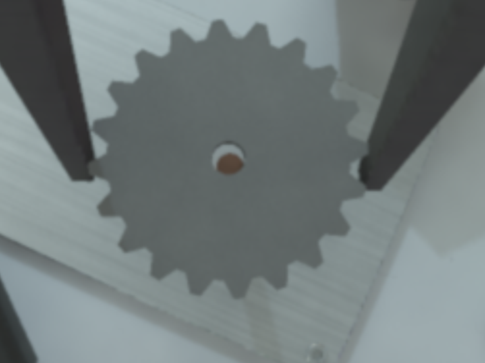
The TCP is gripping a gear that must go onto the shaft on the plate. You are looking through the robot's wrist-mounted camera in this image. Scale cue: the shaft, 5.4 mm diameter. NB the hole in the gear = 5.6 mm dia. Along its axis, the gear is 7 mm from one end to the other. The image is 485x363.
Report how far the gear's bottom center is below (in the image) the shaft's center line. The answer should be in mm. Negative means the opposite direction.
0.1
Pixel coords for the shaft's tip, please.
(230, 166)
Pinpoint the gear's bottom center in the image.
(228, 160)
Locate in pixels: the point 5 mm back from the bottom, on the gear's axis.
(228, 158)
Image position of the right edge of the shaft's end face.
(244, 166)
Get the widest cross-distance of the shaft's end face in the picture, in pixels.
28 px
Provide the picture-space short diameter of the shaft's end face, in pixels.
28 px
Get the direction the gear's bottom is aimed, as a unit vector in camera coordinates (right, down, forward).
[0.03, -0.01, 1.00]
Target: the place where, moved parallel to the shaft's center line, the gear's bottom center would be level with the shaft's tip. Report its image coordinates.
(225, 167)
